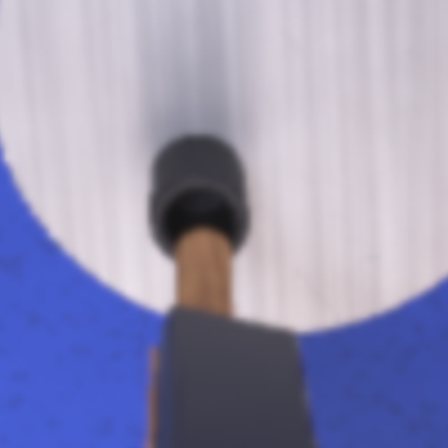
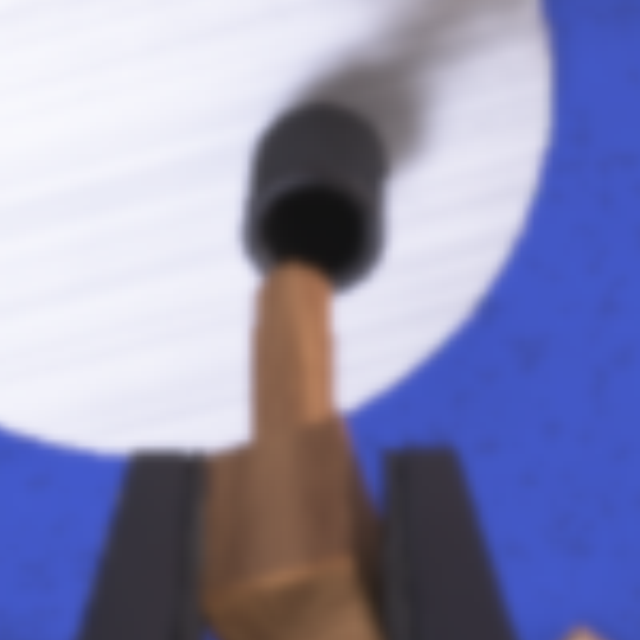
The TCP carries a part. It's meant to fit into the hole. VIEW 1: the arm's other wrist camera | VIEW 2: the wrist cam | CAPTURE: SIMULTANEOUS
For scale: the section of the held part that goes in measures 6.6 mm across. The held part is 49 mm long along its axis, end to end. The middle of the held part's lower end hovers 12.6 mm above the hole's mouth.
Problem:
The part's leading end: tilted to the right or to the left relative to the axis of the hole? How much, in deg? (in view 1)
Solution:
1 deg right
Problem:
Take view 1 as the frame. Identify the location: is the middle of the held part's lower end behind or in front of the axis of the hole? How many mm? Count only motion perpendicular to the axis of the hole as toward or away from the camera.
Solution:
1 mm in front
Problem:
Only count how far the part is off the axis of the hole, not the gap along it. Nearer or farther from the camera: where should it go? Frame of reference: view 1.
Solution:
farther
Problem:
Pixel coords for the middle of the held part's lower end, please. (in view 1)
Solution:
(203, 256)
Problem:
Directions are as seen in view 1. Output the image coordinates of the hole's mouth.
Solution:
(199, 223)
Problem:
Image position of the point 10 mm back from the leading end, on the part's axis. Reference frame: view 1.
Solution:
(203, 296)
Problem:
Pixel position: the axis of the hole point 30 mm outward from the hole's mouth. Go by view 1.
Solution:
(205, 332)
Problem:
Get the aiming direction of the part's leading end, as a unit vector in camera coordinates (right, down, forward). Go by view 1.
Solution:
[0.00, -0.30, 0.95]
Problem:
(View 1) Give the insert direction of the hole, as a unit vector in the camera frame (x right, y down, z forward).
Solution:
[-0.02, -0.25, 0.97]
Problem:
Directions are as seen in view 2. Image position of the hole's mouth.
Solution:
(313, 236)
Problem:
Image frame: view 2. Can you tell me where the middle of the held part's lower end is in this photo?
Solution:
(292, 303)
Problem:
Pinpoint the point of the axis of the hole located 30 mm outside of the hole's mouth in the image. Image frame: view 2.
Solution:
(298, 404)
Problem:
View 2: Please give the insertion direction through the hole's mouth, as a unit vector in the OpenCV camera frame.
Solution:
[0.05, -0.29, 0.96]
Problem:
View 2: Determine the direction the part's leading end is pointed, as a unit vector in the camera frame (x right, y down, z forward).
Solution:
[0.00, -0.30, 0.95]
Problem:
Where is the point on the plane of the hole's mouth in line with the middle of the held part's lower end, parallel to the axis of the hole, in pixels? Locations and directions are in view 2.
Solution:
(299, 237)
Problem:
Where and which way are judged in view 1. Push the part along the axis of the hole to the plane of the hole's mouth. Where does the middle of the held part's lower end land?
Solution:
(201, 214)
